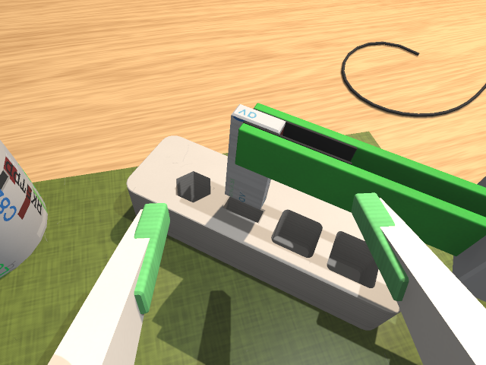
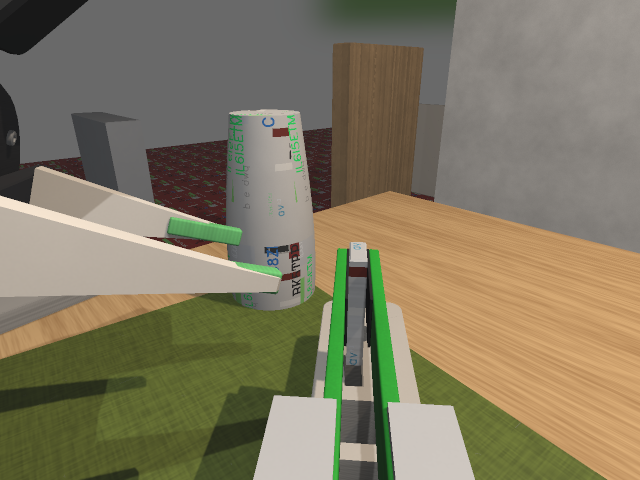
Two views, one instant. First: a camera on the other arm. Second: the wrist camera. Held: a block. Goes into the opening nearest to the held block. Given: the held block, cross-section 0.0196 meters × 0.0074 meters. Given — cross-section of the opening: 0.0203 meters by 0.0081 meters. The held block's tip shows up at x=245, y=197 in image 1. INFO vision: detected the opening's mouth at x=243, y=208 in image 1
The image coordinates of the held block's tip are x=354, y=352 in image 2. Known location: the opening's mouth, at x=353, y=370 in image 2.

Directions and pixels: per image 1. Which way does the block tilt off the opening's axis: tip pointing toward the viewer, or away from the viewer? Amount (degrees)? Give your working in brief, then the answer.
Tip at x=245, y=197
50 mm back along its center line: x=257, y=123
If it were straight, that would be at x=257, y=123
The difference has a component of 0.0 px away from the viewer
At about 1.76 px/mm, that's 0.0 / 1.76 = 0.0 mm
Its top leans asin(0.0 / 50) = 0° that way
=> 0 degrees

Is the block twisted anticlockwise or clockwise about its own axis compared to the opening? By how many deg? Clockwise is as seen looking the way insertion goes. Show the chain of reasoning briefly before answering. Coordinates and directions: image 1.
Across its tip, its midline runs from x=229, y=190 to x=261, y=204
Matched to the opening, that would run from x=229, y=190 to x=261, y=204
So it's rolled about 0°
=> 0 degrees
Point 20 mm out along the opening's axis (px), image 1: x=247, y=186
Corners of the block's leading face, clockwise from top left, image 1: x=231, y=186, x=264, y=200, x=259, y=209, x=226, y=194
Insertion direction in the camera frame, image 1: [-0.09, 0.61, 0.79]
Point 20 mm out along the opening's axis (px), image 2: x=354, y=335
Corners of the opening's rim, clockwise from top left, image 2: x=345, y=356, x=361, y=356, x=362, y=385, x=344, y=384
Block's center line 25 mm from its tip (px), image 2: x=355, y=307
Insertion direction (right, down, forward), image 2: [0.00, 0.92, 0.38]
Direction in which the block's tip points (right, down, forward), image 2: [0.00, 0.92, 0.38]
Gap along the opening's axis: 10.4 mm
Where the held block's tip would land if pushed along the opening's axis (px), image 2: x=353, y=369
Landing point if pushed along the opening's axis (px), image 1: x=243, y=208
